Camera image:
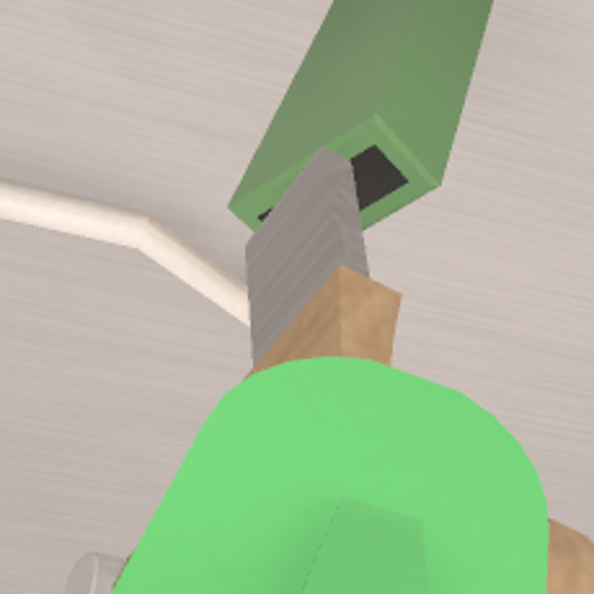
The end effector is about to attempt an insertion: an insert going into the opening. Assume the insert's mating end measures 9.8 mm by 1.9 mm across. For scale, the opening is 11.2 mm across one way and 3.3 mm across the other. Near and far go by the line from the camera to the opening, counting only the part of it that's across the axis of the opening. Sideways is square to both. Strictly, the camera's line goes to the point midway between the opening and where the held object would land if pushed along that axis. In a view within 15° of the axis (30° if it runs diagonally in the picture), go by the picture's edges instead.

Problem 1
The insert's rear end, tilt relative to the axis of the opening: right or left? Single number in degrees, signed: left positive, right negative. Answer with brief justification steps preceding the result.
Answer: Tip at [296, 201]
10 mm back along its center line: [307, 301]
If it were straight, that would be at [256, 292]
The difference has a component of 50.8 px right
At about 18.27 px/mm, that's 50.8 / 18.27 = 2.8 mm
Its rear end leans asin(2.8 / 10) = 16° that way, so its tip points left
=> -16

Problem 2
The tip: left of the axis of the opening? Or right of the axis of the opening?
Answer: left

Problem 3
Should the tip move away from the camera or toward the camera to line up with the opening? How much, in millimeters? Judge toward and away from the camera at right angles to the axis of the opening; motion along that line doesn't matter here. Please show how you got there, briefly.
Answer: Tip at [296, 201], opening at [332, 199]
Gap along the axis ≈ 3.3 mm
Pushed straight in, it lands at [308, 175]
Its miss has a component of 11.4 px toward the camera
Scale that way ≈ 11.57 px/mm
Offset = 11.4 / 11.57 = 1.0 mm
=> away, 1.0 mm

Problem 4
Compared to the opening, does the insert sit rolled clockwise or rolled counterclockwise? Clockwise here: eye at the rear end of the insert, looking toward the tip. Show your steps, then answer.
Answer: Across its tip, its midline runs from [283, 194] to [309, 208]
Matched to the opening, that would run from [285, 192] to [307, 210]
So it's rolled about 13° counterclockwise
=> counterclockwise
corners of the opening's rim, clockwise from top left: [256, 216], [374, 143], [409, 181], [293, 250]
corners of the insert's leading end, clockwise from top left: [321, 145], [347, 160], [273, 253], [247, 241]
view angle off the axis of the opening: 36°
